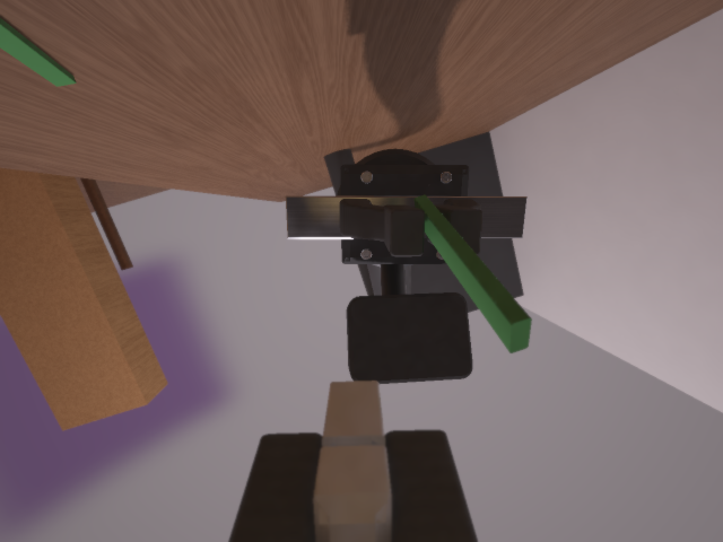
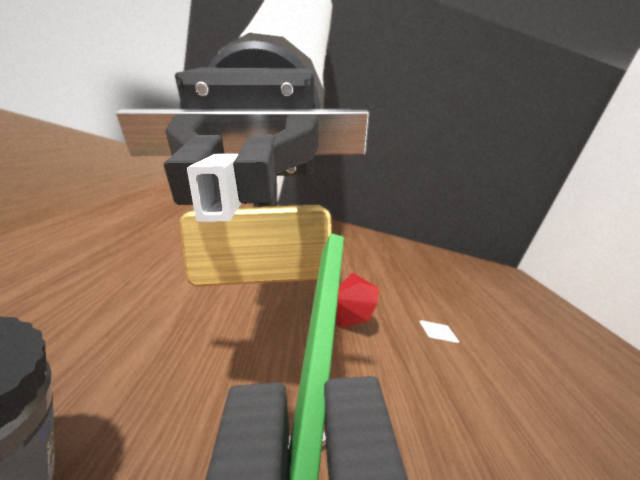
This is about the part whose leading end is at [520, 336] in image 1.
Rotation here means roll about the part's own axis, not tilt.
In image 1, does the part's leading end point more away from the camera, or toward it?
Toward

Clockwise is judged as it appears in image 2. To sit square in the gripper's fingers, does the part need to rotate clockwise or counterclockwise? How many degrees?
Counterclockwise, 14°
